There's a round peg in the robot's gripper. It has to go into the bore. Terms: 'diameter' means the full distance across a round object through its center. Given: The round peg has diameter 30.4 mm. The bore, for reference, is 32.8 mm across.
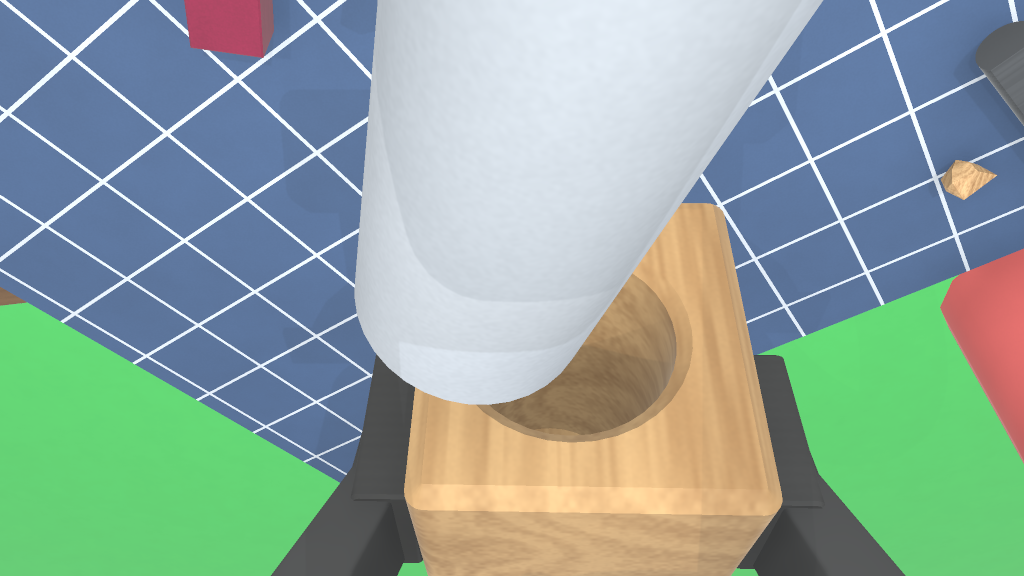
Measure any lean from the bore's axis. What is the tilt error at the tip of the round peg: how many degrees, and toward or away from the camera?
8° away from the camera
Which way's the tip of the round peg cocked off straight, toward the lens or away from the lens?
Away
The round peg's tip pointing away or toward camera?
away
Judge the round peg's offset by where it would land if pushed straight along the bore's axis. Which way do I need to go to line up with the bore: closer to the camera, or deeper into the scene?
Deeper into the scene.
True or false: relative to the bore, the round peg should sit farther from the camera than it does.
True
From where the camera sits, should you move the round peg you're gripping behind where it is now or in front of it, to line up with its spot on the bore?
Behind
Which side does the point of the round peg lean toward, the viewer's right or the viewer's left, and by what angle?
The viewer's left, 13°
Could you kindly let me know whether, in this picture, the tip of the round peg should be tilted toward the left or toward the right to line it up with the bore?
The tip should be tilted toward the right.
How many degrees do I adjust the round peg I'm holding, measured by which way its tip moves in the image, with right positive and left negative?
13°
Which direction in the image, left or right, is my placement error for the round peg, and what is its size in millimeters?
Left, 13.0 mm
